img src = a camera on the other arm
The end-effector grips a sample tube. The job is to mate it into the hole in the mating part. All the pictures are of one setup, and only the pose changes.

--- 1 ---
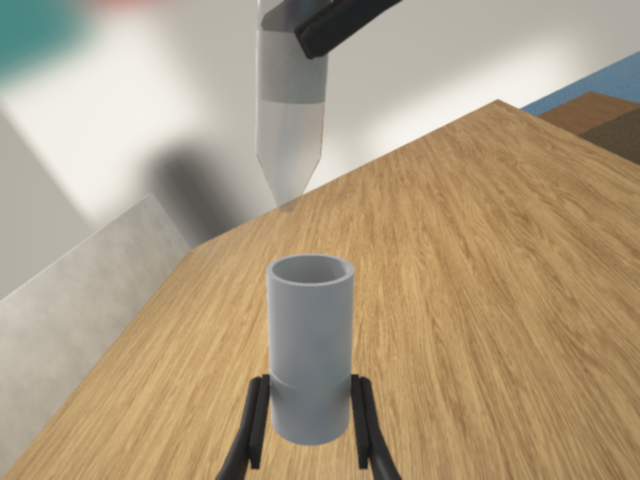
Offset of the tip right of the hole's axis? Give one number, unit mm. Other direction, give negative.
-5.8
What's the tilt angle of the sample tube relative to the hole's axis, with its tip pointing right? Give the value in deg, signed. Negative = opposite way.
-3.4
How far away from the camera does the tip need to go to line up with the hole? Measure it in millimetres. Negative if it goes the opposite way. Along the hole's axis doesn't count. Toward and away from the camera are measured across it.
-10.9
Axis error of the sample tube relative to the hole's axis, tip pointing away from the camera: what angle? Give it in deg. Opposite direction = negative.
7.6
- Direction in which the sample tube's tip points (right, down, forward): [-0.07, 0.90, 0.43]

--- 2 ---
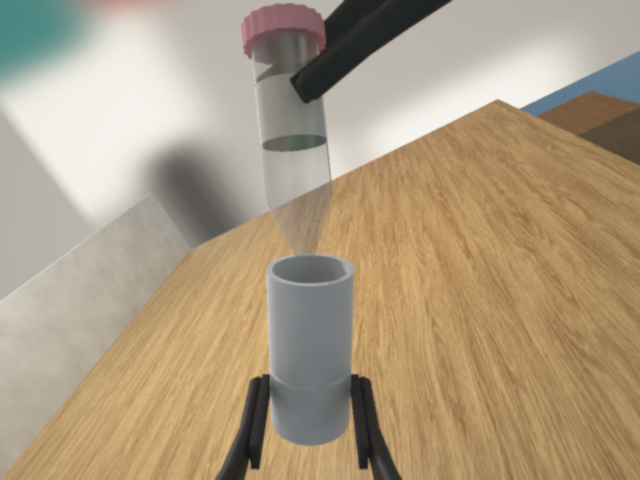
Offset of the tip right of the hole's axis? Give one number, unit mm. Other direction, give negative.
-1.1
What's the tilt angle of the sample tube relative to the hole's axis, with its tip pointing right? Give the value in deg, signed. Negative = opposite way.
5.5
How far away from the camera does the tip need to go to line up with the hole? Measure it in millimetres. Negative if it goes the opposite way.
1.4
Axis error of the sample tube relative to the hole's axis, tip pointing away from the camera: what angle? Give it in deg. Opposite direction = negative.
-19.6
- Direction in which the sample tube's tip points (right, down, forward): [0.10, 0.99, -0.03]

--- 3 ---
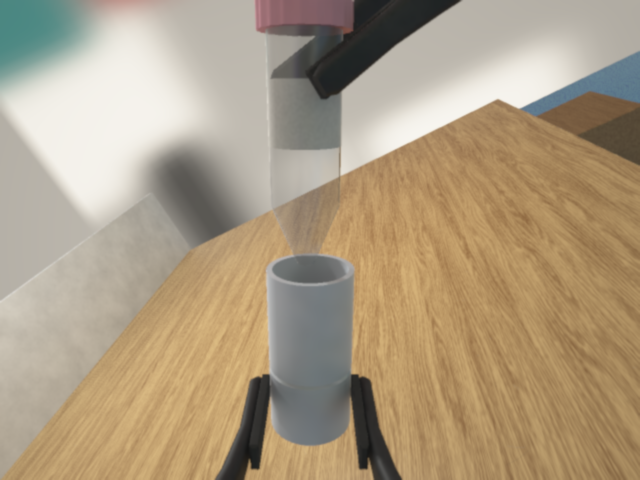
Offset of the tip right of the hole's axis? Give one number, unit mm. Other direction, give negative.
-1.1
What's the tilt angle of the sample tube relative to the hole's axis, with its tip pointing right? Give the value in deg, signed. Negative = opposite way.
0.0
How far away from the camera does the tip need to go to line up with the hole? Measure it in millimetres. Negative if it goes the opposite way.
0.5
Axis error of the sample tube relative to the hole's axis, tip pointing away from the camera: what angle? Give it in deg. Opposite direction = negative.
0.1
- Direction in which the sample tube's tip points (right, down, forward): [0.00, 0.95, 0.31]

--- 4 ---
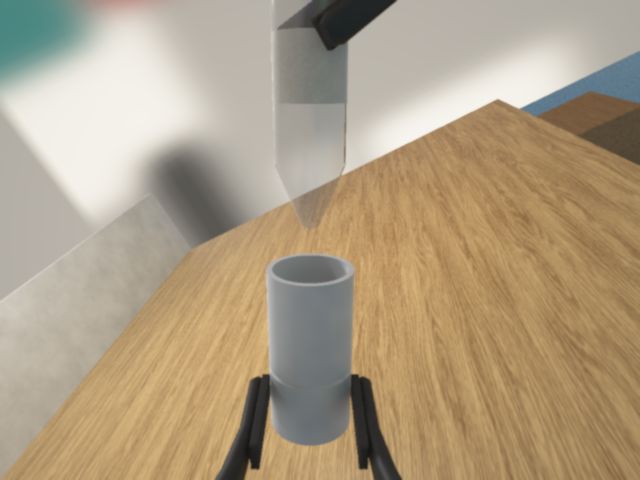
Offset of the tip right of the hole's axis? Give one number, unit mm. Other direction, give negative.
0.0
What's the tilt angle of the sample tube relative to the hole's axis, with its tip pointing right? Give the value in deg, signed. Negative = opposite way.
0.0
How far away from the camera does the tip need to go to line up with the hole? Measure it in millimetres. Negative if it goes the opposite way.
0.0
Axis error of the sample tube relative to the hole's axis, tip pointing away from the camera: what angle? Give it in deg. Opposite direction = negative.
0.0
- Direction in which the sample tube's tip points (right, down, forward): [0.00, 0.95, 0.31]

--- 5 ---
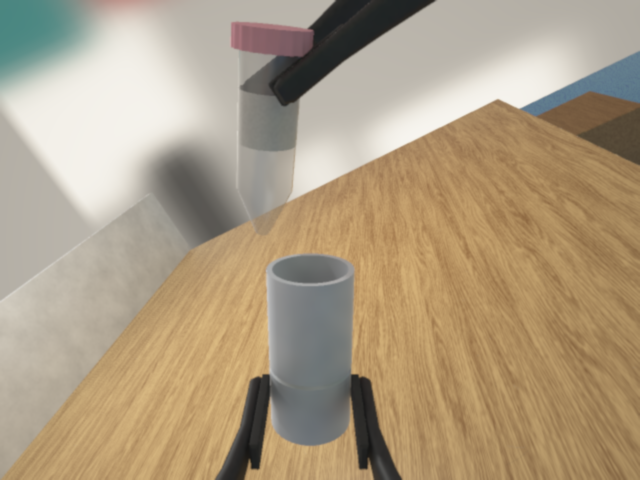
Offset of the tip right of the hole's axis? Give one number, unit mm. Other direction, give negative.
-12.5
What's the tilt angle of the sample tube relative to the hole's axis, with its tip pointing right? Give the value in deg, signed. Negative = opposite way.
-4.8
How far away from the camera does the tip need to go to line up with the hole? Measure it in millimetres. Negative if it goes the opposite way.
-28.6
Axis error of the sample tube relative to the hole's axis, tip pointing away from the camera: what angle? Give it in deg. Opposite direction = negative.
10.4
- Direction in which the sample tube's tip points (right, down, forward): [-0.10, 0.88, 0.47]
